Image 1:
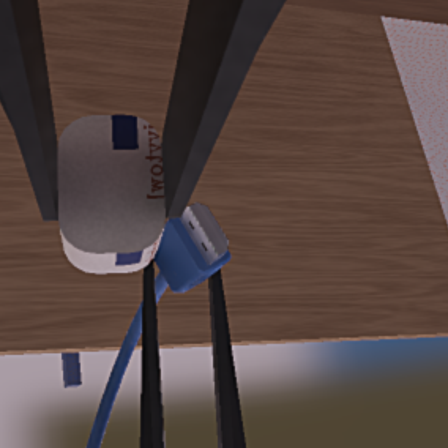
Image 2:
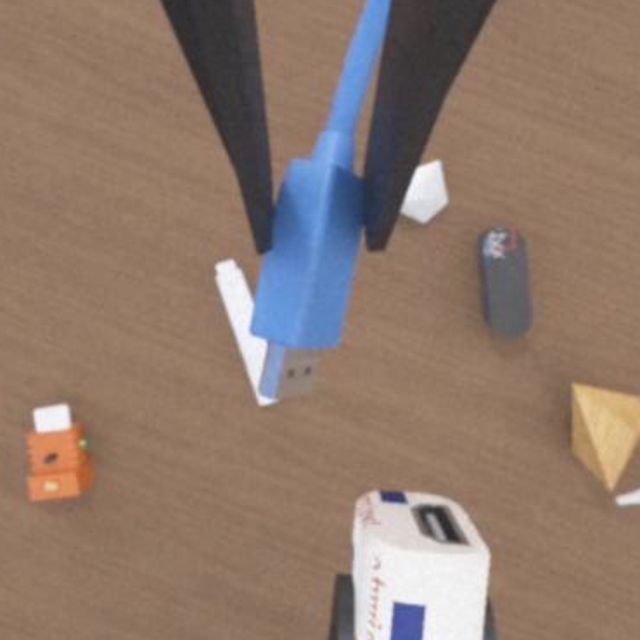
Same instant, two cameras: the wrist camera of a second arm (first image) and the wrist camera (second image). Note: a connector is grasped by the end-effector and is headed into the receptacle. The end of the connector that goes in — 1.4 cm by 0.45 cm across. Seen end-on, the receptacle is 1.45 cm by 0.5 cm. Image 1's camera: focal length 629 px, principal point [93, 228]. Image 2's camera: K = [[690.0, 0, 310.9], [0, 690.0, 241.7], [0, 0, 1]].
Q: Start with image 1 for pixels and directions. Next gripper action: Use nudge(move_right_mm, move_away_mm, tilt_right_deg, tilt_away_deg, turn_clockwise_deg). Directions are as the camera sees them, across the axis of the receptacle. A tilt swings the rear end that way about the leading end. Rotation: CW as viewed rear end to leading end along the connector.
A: nudge(-25.3, -10.6, 7, 2, -28)
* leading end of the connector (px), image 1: [210, 227]
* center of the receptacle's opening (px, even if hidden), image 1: [95, 214]
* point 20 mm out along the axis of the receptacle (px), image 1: [96, 241]
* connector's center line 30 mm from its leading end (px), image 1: [180, 259]
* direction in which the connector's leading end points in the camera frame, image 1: [0.11, -0.30, -0.95]
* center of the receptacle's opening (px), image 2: [436, 522]
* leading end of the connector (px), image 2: [282, 393]
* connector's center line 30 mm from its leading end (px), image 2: [320, 219]
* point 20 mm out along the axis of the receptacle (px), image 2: [447, 402]
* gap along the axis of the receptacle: 18.5 mm
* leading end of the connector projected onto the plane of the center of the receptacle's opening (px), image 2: [272, 502]
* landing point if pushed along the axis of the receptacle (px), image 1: [225, 199]
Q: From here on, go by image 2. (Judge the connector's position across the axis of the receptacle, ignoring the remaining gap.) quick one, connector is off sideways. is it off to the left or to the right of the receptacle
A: to the left
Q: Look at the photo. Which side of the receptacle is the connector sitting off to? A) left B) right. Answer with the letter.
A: A
